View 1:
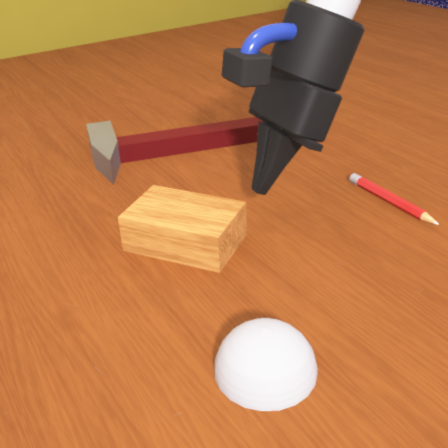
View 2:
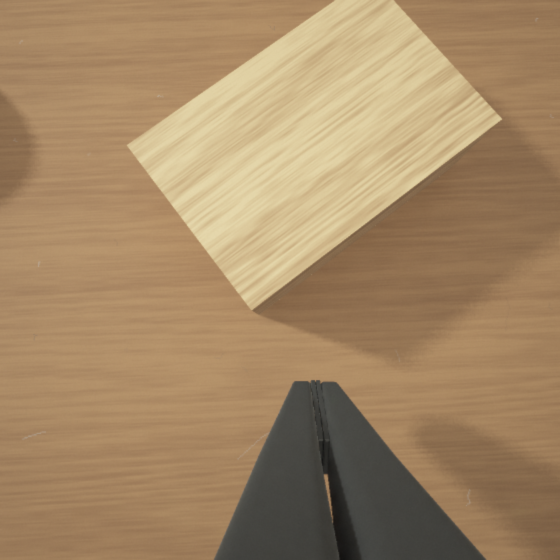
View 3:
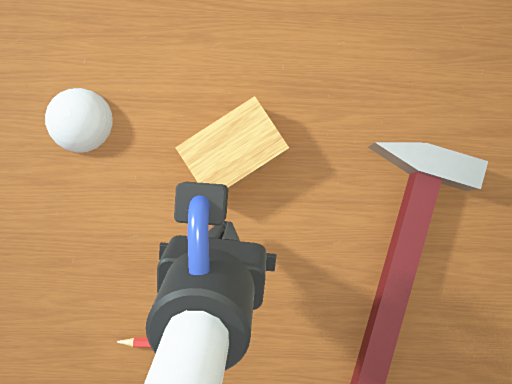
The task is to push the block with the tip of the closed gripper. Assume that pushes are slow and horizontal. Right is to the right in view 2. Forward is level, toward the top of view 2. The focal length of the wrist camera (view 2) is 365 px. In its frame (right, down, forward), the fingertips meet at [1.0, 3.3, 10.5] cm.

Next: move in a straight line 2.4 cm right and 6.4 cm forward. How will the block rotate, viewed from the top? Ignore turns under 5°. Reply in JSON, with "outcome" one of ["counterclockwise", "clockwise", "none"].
{"outcome": "counterclockwise"}
